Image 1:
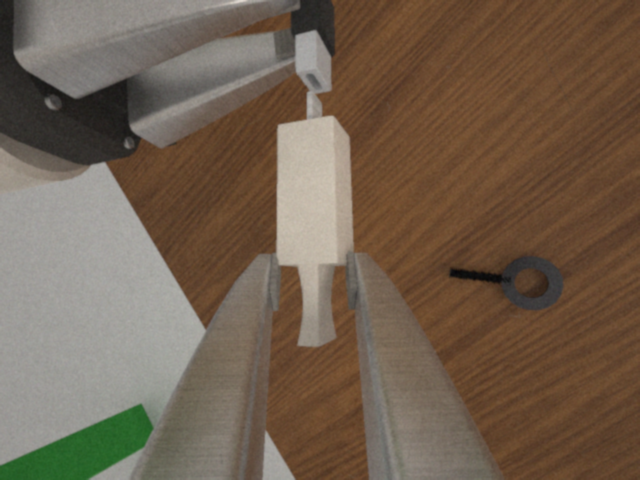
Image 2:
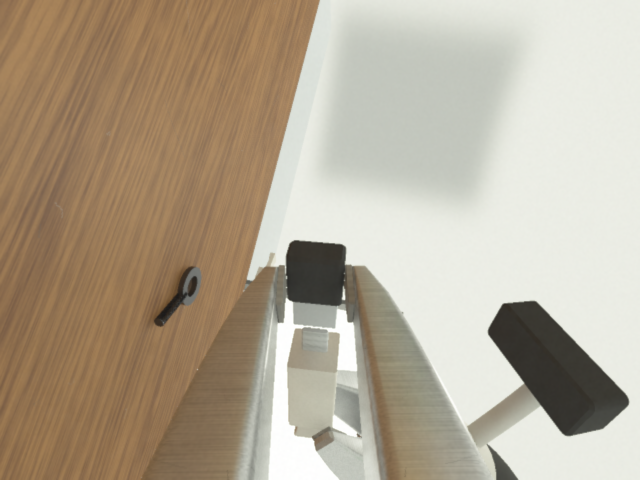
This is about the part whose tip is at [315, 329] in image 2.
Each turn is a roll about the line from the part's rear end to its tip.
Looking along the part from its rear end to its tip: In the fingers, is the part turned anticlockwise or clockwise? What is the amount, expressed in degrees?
anticlockwise, 21 degrees
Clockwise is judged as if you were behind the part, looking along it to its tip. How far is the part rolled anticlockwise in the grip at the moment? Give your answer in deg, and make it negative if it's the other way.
21
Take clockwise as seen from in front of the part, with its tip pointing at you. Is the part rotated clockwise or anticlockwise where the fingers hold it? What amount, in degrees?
clockwise, 21 degrees
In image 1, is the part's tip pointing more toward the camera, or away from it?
away
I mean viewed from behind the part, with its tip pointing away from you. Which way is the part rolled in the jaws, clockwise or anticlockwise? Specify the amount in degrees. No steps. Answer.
anticlockwise, 21 degrees
